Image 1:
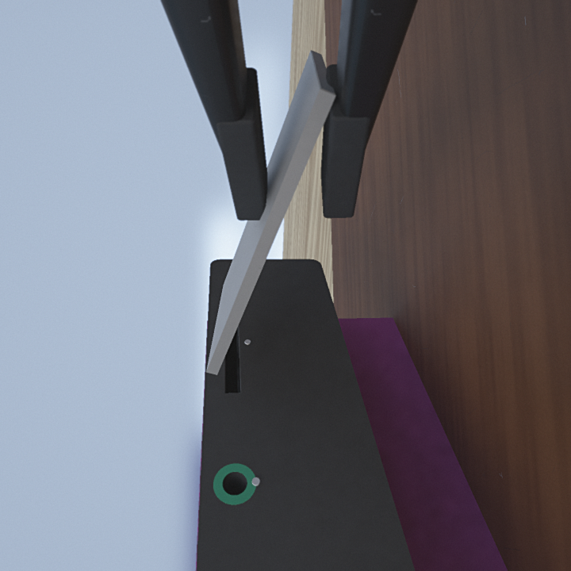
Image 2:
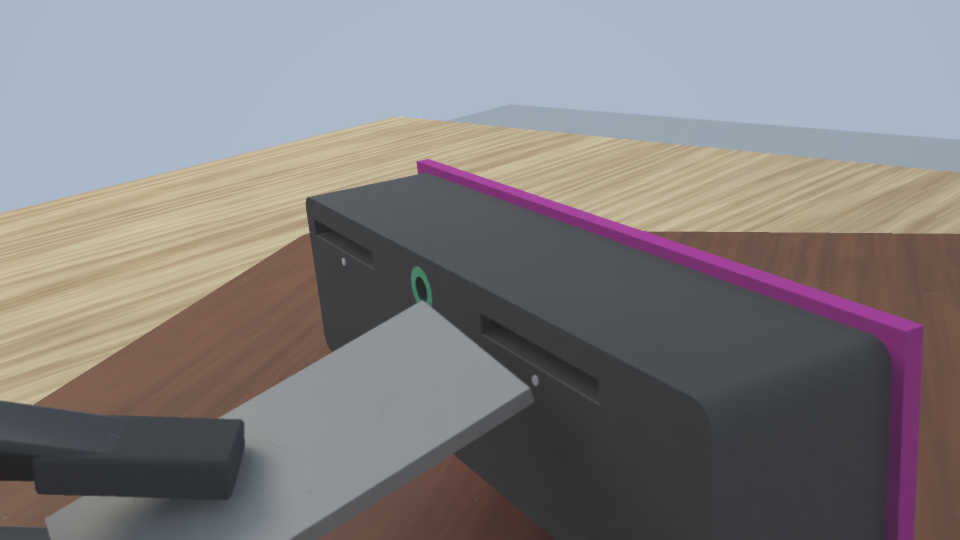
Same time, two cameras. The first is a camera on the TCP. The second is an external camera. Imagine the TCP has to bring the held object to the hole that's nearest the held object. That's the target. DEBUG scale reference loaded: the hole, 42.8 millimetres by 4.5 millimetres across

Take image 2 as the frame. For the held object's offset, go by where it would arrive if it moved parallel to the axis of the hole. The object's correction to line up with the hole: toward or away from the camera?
Toward

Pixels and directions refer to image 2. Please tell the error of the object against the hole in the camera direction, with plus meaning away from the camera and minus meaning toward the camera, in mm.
+1.1 mm

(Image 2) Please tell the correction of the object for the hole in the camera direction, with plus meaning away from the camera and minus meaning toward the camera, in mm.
-1.1 mm

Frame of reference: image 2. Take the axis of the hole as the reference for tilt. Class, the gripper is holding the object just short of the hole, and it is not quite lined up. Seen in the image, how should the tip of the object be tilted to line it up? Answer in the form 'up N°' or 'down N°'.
down 14°

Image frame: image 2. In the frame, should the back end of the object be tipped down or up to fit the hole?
up

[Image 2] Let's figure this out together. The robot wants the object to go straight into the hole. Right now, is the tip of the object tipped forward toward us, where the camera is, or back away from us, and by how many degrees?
Forward toward us, 9 degrees.

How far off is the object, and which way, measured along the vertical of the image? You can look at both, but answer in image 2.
4.8 mm toward the top
